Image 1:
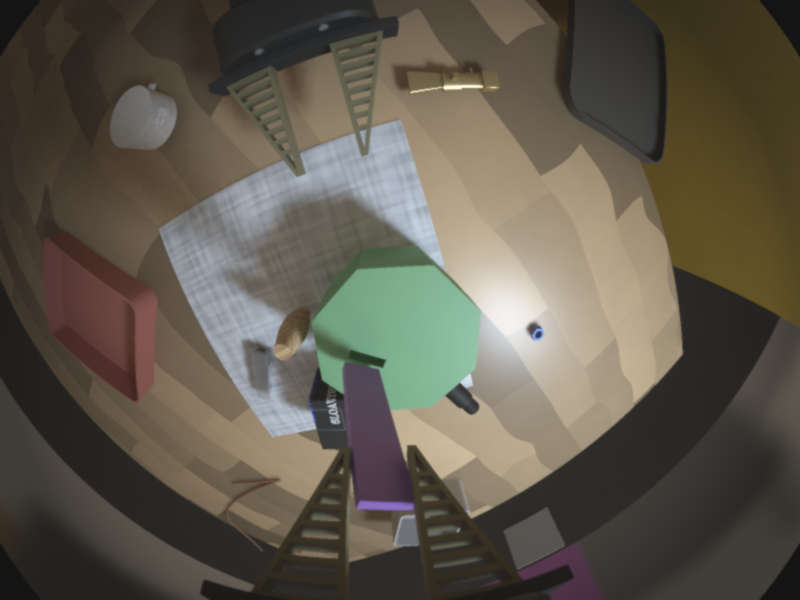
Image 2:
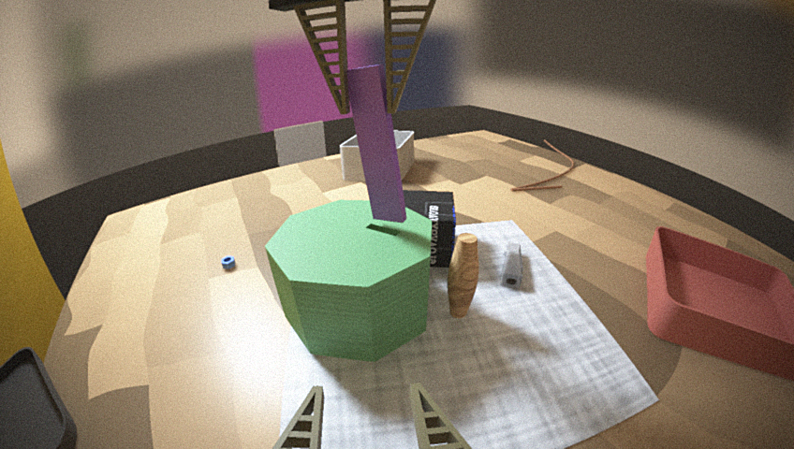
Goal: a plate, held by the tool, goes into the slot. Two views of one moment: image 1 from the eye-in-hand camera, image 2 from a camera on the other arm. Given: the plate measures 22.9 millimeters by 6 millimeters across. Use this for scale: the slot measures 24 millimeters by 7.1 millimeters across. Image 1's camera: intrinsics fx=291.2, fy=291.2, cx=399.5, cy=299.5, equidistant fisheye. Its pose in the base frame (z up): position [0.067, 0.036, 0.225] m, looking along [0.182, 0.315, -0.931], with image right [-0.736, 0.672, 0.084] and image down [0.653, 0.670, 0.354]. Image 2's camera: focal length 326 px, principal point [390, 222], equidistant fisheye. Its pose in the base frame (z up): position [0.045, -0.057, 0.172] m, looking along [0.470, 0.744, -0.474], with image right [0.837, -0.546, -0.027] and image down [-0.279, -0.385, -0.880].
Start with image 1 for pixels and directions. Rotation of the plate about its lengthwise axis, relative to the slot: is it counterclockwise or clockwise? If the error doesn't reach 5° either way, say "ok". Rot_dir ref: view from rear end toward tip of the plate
ok

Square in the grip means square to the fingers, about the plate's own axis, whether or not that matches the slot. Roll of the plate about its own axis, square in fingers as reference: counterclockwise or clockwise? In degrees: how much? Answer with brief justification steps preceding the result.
Across its tip, its midline runs from [343, 365] to [377, 372]
Square in the fingers, that would run from [342, 370] to [378, 367]
So it's rolled about 18° clockwise
=> 18° clockwise

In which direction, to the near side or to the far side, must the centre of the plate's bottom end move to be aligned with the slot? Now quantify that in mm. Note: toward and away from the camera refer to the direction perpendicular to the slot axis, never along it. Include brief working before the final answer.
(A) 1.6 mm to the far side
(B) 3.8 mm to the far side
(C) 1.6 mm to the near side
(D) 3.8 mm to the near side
Image 1: tip at [360, 369], slot at [367, 359]
Image 2: tip at [389, 219], slot at [382, 229]
Let g be the gap along the axis, d the offset away from image 1's camera, and s the offset to the right in image 1
s ≈ -4.0 mm
In image 1 it looks 6.6 mm out along the axis: 0.54 g + 0.84 d + 0.02 s = 6.6
In image 2 it looks 6.8 mm out along the axis: 0.87 g + 0.47 d + 0.15 s = 6.8
Solving: g = 6.4 mm, d = 3.8 mm
=> D

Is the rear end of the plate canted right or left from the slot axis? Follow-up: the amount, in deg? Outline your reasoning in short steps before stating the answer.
Tip at [360, 369]
50 mm back along its center line: [370, 422]
If it were straight, that would be at [357, 425]
The difference has a component of 12.1 px right
At about 2.02 px/mm, that's 12.1 / 2.02 = 6.0 mm
Its rear end leans asin(6.0 / 50) = 7° that way, so its tip points left
=> 7° right

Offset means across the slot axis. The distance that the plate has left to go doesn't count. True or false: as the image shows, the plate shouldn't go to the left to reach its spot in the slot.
True

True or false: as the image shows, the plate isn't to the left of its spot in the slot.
False

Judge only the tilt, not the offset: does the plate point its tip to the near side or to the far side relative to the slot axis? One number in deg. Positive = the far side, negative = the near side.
2

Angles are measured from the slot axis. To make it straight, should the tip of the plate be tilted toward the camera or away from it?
The tip should be tilted 2° toward the camera.
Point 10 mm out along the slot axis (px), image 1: [367, 367]
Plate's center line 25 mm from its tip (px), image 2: [383, 184]
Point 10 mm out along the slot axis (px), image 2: [382, 216]
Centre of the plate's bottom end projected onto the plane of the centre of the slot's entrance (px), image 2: [390, 227]
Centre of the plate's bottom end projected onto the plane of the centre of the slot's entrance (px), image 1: [361, 363]
